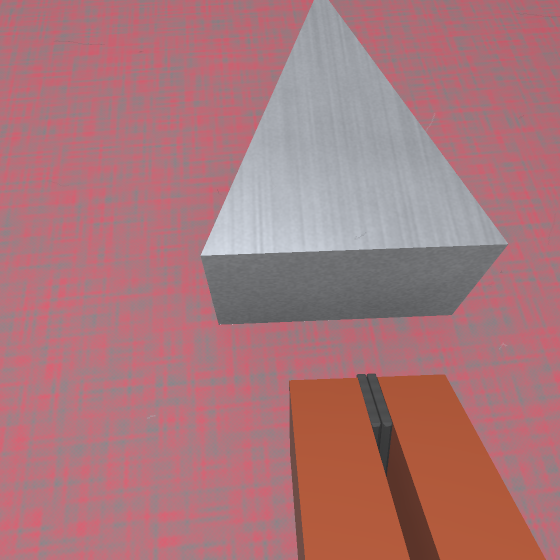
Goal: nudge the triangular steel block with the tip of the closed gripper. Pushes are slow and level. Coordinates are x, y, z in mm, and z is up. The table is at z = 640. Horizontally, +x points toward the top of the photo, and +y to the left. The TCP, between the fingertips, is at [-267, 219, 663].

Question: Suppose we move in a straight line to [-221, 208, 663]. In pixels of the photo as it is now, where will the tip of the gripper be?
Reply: [392, 220]

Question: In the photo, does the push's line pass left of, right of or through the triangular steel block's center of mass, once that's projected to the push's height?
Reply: Right of it

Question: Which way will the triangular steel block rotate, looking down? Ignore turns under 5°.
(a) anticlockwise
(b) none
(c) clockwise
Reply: a

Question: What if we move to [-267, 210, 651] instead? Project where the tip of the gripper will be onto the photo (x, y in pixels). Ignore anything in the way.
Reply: [393, 421]

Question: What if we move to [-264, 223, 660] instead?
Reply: [337, 398]

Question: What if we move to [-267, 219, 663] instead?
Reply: [360, 409]

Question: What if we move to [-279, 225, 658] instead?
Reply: [333, 472]
